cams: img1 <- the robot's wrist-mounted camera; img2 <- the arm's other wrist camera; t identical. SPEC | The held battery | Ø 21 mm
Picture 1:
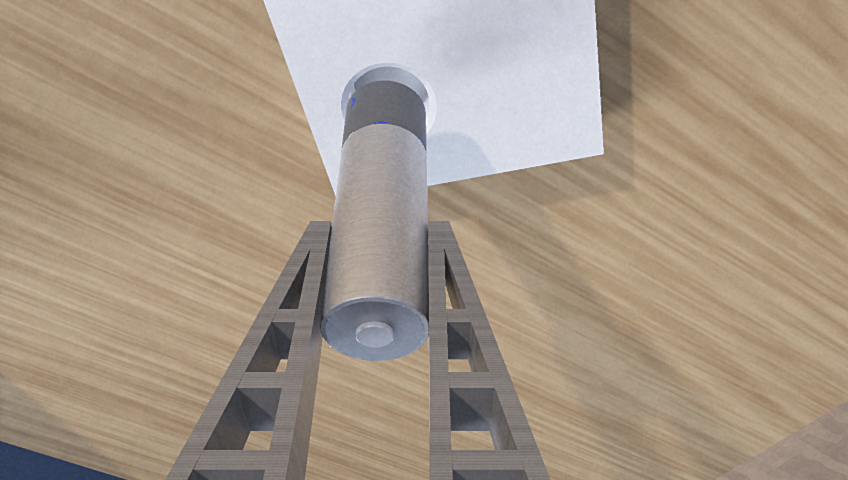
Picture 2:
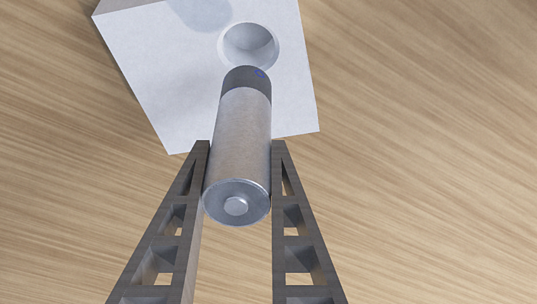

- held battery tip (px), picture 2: (247, 86)
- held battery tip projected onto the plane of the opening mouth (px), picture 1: (388, 84)
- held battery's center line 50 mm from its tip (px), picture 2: (240, 161)
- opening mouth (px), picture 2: (248, 49)
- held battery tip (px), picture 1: (386, 113)
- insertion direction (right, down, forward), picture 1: [0.00, -0.63, 0.78]
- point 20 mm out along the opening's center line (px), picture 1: (385, 143)
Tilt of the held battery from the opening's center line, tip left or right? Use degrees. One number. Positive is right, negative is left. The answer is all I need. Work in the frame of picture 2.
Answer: 1
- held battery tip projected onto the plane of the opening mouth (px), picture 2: (248, 63)
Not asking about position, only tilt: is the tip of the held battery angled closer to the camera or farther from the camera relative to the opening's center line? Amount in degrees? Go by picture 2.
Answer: farther, 7°
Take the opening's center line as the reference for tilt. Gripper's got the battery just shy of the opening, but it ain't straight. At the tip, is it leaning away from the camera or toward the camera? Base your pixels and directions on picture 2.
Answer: Away
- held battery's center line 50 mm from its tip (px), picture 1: (378, 254)
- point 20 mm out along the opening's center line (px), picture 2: (246, 75)
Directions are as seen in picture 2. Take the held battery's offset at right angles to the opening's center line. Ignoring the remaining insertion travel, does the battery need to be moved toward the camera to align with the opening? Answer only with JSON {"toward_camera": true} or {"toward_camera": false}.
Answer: {"toward_camera": true}
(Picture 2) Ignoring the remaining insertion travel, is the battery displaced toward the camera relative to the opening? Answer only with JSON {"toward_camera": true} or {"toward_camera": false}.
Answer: {"toward_camera": false}
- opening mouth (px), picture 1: (388, 107)
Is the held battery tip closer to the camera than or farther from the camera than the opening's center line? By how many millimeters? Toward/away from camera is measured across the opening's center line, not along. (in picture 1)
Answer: closer, 7 mm
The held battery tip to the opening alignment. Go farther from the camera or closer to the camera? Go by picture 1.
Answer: farther
